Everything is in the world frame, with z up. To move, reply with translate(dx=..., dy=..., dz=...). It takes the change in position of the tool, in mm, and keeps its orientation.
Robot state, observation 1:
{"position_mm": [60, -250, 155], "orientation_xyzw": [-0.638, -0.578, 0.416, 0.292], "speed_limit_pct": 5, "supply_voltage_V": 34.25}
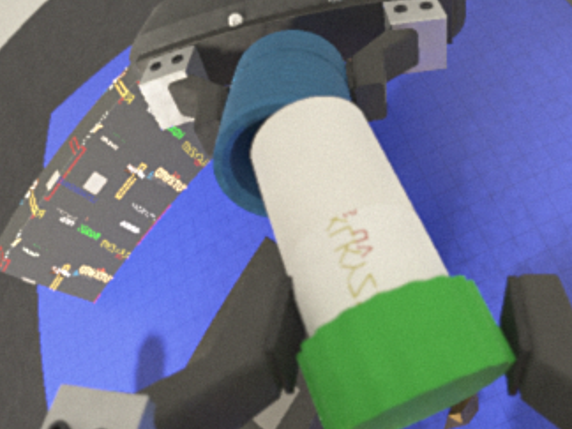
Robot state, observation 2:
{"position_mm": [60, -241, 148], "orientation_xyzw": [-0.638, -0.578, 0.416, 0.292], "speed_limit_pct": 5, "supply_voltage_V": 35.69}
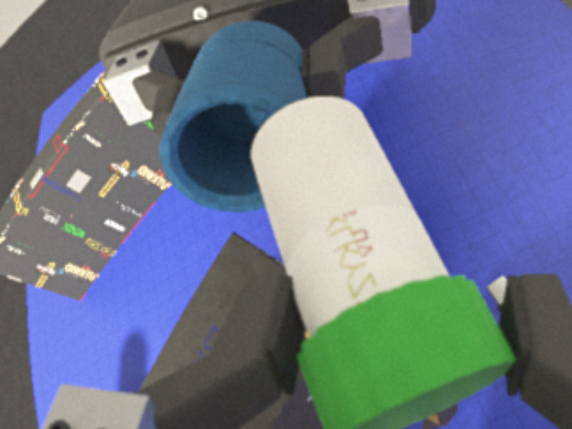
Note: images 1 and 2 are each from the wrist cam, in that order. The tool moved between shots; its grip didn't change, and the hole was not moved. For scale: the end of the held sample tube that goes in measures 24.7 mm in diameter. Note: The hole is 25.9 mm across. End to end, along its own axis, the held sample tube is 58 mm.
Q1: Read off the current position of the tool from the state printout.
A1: [60, -241, 148]
